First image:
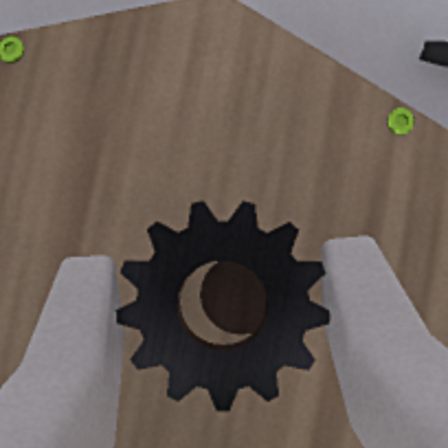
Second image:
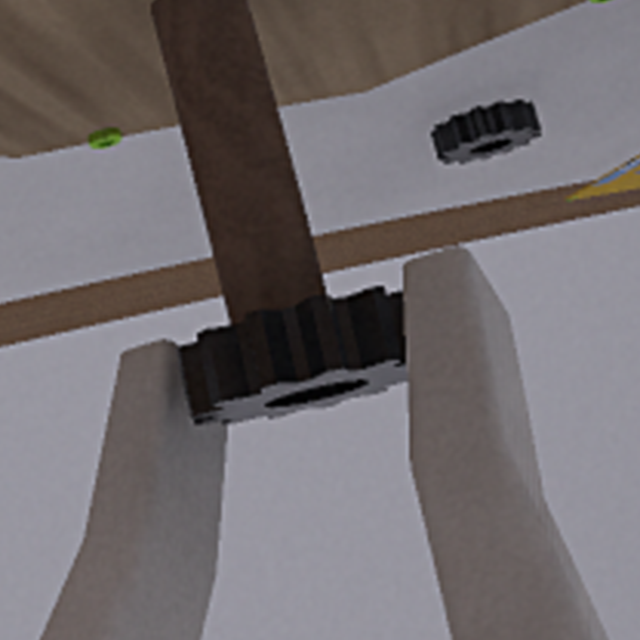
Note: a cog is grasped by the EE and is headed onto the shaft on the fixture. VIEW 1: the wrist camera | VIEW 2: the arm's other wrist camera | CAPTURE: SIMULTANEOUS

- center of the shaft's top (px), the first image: x=240, y=294
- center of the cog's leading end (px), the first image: x=223, y=302
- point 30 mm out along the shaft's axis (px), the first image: x=247, y=287
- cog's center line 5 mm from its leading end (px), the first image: x=223, y=304
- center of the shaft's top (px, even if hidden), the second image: x=281, y=321
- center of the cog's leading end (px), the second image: x=301, y=325
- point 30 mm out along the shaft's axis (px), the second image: x=348, y=600
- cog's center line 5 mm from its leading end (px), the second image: x=312, y=372
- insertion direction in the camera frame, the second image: [-0.23, -0.97, 0.08]
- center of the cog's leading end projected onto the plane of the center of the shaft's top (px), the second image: x=298, y=315
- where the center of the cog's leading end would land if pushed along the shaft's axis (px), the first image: x=223, y=302

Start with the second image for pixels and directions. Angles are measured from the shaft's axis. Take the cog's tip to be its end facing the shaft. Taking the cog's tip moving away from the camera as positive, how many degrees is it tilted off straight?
4°

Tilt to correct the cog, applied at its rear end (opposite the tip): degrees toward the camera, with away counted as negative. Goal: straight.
-4°

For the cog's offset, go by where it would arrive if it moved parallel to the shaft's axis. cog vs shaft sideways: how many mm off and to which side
1.9 mm, right

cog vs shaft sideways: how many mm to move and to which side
1.9 mm, left

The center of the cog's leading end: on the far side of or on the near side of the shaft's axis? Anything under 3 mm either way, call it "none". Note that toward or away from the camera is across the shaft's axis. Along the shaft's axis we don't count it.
none

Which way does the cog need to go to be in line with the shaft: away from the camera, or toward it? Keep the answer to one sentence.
It needs to go away from the camera.
